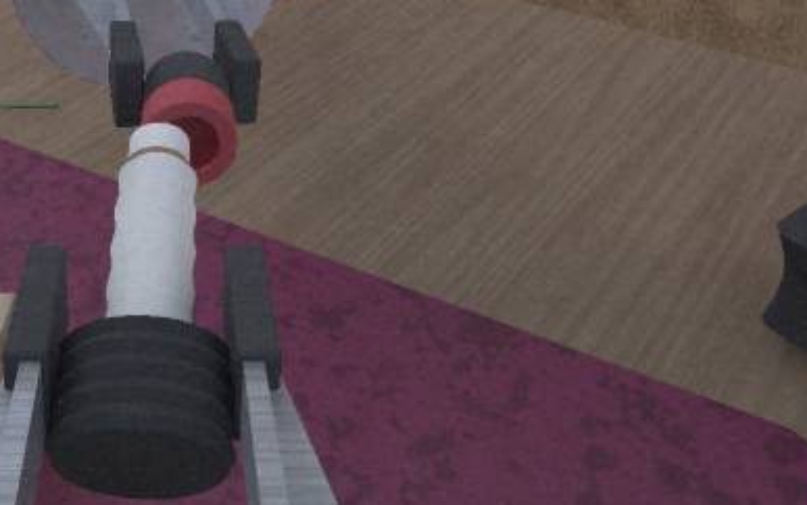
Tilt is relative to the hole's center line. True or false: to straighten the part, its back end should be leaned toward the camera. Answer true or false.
true
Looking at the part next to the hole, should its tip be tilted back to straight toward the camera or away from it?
Its tip should be tilted back away from the camera.
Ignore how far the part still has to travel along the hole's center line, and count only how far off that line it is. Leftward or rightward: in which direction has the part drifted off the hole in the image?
Leftward
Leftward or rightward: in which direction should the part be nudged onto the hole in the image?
Rightward
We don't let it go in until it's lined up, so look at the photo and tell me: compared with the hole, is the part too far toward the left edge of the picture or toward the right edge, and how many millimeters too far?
Toward the left edge, 5.4 mm
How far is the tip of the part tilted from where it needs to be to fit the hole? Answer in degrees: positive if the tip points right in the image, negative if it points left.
+3°
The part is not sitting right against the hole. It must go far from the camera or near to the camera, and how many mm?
Far from the camera, by 2.8 mm.
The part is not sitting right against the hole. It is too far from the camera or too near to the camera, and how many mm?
Too near to the camera, by 2.8 mm.
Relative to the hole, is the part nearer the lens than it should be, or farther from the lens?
Nearer
